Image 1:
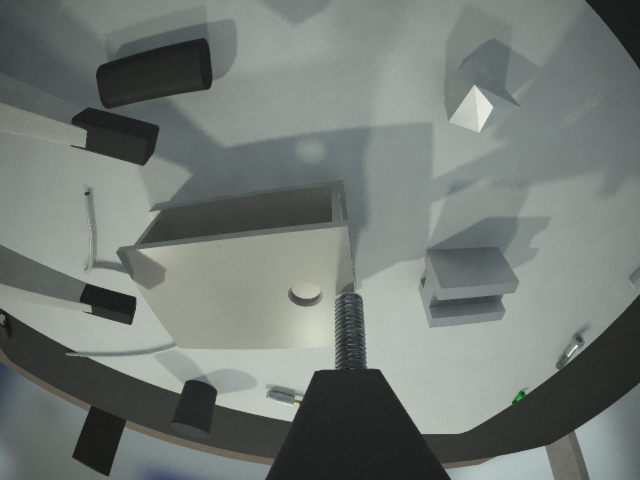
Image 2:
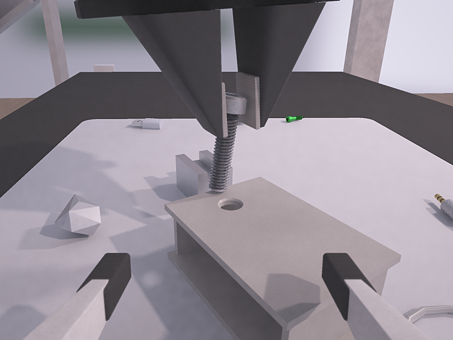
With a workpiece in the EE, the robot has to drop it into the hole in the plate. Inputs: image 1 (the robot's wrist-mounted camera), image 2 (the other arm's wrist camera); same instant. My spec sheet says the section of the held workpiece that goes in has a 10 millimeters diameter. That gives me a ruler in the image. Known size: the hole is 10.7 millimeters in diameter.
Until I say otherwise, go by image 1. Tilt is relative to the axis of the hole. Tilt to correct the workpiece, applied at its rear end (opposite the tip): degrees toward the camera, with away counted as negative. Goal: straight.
8°
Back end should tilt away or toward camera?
toward
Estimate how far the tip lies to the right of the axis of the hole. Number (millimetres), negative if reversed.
15.0
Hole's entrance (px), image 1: (305, 295)
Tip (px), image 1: (348, 299)
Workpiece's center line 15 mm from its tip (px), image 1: (350, 337)
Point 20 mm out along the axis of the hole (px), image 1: (301, 341)
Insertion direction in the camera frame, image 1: [0.02, -0.59, 0.81]
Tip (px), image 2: (217, 188)
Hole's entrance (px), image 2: (230, 204)
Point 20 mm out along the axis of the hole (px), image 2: (231, 165)
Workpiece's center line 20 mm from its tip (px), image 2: (223, 151)
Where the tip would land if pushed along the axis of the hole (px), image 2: (217, 191)
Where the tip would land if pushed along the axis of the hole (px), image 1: (348, 295)
